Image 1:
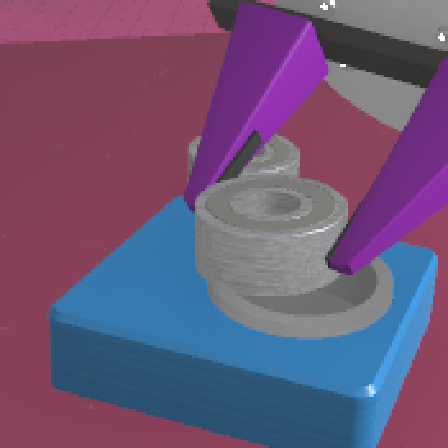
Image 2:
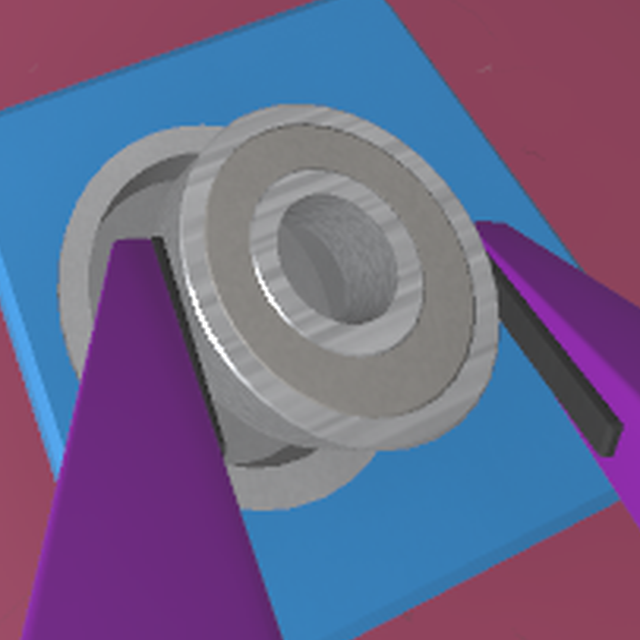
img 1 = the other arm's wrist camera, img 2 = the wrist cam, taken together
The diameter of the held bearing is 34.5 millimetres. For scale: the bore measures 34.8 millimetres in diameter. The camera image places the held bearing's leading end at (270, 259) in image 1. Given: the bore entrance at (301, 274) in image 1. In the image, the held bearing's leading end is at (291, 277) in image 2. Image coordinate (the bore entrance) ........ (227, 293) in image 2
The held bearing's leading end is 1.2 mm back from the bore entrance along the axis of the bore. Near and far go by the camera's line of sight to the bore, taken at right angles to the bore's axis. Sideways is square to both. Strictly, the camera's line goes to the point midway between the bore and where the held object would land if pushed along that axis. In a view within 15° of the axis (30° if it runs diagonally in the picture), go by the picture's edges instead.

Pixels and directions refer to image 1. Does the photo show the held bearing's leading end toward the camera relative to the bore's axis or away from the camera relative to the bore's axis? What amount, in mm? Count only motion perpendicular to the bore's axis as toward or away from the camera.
Away, 3.5 mm
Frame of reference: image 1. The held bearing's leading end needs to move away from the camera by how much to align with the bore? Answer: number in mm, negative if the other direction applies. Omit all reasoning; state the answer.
-3.5
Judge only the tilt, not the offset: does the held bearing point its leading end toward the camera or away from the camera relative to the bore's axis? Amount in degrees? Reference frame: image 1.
Toward, 2°
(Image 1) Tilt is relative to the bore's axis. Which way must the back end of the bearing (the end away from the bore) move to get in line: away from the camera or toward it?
Toward it
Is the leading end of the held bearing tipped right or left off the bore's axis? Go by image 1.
Right
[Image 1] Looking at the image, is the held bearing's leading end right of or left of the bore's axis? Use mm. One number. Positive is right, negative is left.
-7.3
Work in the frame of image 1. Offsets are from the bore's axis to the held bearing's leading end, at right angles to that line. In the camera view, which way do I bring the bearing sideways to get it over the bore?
To the right
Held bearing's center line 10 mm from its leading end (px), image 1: (271, 219)
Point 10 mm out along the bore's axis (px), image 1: (305, 234)
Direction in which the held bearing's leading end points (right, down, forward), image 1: [-0.05, 0.93, 0.36]
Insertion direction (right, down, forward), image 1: [-0.10, 0.91, 0.40]
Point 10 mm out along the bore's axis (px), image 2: (247, 279)
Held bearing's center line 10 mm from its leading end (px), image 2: (322, 262)
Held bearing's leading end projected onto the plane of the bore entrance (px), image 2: (288, 279)
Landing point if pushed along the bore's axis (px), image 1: (270, 264)
